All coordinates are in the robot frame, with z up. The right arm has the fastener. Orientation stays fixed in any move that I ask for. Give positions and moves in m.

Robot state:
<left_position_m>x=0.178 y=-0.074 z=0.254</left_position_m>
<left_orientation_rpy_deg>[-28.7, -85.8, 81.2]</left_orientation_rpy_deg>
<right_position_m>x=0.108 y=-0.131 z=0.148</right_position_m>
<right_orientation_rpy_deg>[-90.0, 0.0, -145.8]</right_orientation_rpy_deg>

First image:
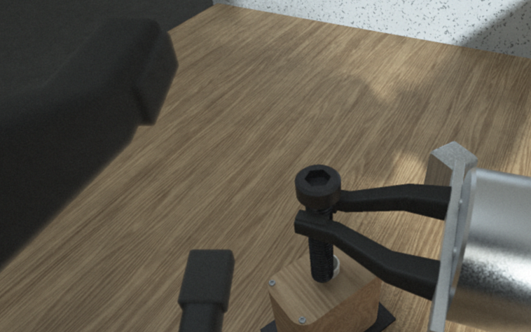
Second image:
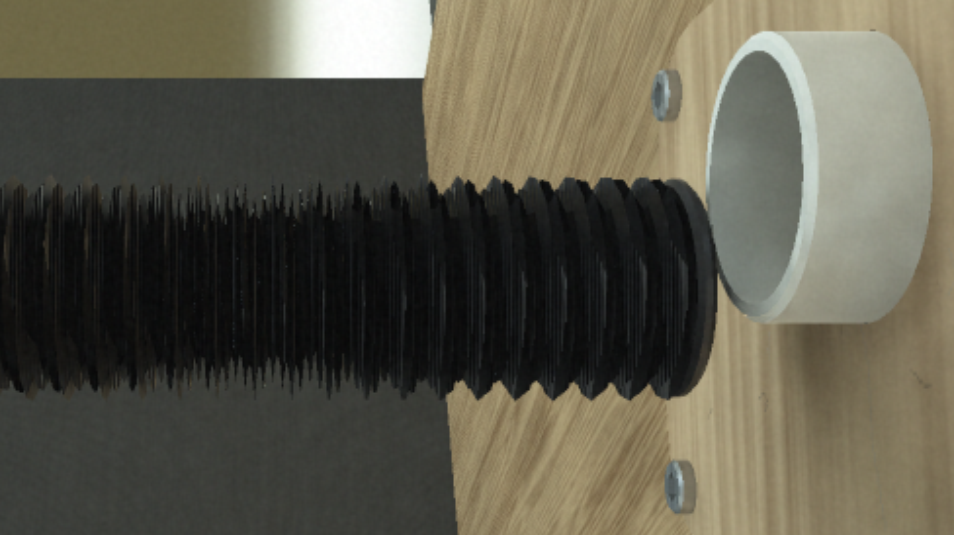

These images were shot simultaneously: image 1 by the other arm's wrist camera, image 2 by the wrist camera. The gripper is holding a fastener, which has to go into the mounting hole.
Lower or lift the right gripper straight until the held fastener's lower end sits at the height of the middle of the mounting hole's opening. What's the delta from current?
x=0.000 y=0.000 z=-0.002
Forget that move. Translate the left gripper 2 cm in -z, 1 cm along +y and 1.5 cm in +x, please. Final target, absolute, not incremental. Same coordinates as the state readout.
x=0.193 y=-0.064 z=0.234
